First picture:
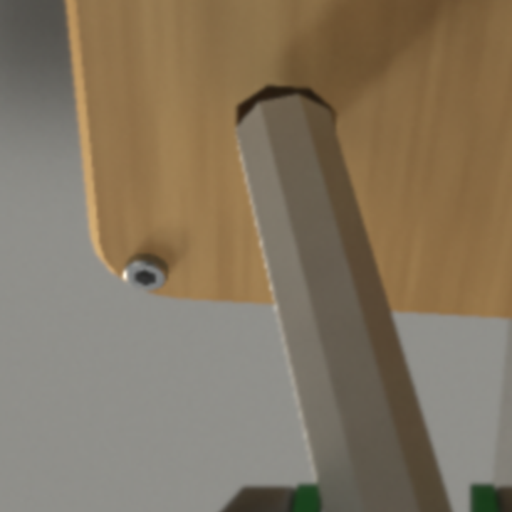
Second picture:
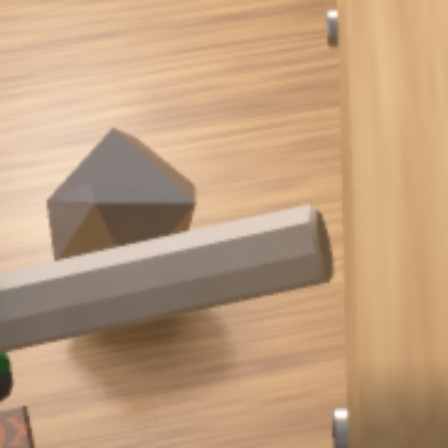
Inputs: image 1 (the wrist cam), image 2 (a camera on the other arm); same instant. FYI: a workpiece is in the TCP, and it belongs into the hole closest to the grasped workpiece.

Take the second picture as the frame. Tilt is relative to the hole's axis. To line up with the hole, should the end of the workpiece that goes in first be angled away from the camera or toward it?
away
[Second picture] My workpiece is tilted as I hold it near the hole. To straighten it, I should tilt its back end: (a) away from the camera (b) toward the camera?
b
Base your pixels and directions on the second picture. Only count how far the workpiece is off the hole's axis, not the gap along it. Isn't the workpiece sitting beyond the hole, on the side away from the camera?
No
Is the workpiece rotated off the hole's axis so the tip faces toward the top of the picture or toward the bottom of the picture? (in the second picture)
up
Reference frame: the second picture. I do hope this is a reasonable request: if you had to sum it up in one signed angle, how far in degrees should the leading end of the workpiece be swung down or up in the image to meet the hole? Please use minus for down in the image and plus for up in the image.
-10.4°
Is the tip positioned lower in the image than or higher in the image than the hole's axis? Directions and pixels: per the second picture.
lower
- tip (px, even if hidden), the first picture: (283, 129)
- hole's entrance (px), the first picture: (286, 124)
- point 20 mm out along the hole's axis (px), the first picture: (272, 294)
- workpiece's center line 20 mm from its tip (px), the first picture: (329, 299)
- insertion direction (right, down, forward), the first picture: [0.00, -0.72, 0.69]
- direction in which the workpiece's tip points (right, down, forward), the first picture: [-0.23, -0.71, 0.67]
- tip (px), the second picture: (324, 242)
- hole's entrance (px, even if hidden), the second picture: (344, 234)
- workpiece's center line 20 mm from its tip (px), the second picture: (150, 280)
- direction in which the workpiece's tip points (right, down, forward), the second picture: [0.96, -0.23, -0.14]
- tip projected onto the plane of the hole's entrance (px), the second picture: (345, 241)
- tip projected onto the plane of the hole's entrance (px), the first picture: (284, 112)
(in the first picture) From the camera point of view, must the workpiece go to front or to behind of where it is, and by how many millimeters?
To behind, 1 mm
